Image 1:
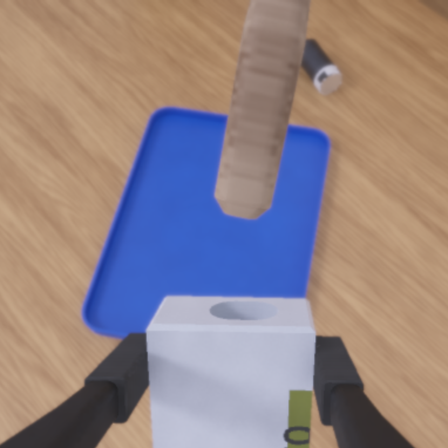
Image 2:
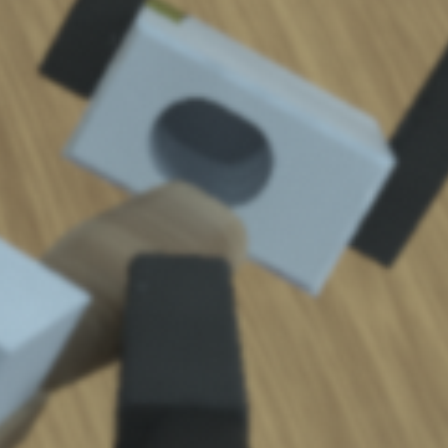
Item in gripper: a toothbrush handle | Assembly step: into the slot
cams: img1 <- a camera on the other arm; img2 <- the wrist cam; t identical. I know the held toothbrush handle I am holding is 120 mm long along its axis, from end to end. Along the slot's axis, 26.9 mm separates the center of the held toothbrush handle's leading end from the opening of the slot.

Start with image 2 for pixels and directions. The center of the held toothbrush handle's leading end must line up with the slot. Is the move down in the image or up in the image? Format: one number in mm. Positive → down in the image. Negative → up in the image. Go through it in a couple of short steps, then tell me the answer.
Leading end at (196, 228), slot at (210, 152)
Gap along the axis ≈ 26.9 mm
Pushed straight in, it lands at (202, 186)
Its miss has a component of 34.0 px down in the image
Scale that way ≈ 6.44 px/mm
Offset = 34.0 / 6.44 = 5.3 mm
So: -5.3
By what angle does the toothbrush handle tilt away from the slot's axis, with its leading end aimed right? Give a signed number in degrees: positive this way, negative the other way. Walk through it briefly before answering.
Leading end at (196, 228)
50 mm back along its center line: (112, 287)
If it were straight, that would be at (182, 339)
The difference has a component of 70.5 px left
At about 9.43 px/mm, that's 70.5 / 9.43 = 7.5 mm
Its tail end leans asin(7.5 / 50) = 9° that way, so its leading end points right
So: 9
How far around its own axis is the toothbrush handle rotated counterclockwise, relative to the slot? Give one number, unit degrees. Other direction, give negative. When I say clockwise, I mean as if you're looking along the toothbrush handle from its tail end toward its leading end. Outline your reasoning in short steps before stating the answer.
Across its leading end, its midline runs from (167, 209) to (227, 247)
Matched to the slot, that would run from (166, 210) to (227, 246)
So it's rolled about 1° clockwise
So: -1
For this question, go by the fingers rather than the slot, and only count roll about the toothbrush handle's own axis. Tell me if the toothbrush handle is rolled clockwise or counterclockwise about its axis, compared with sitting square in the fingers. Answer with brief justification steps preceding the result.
Across its leading end, its midline runs from (167, 209) to (227, 247)
Square in the fingers, that would run from (162, 225) to (231, 231)
So it's rolled about 27° clockwise
So: clockwise
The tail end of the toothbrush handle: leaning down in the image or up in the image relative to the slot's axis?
up
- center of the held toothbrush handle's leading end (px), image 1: (240, 214)
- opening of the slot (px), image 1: (243, 310)
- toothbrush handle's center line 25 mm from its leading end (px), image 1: (257, 124)
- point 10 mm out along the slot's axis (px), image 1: (244, 277)
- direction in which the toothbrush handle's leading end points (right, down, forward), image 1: [-0.21, 0.92, 0.32]
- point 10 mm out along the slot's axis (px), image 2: (209, 165)
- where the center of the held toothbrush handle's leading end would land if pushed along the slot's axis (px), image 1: (240, 303)
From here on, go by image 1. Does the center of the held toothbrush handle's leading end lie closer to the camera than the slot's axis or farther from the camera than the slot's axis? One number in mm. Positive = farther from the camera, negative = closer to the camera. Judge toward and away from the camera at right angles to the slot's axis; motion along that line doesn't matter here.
5.3
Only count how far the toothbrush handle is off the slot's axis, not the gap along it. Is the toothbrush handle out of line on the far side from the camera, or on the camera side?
On the far side from the camera, 5.3 mm.
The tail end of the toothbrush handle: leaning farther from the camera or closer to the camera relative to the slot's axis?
closer
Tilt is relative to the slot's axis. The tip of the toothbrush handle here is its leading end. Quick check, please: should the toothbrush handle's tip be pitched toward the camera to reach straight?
Yes
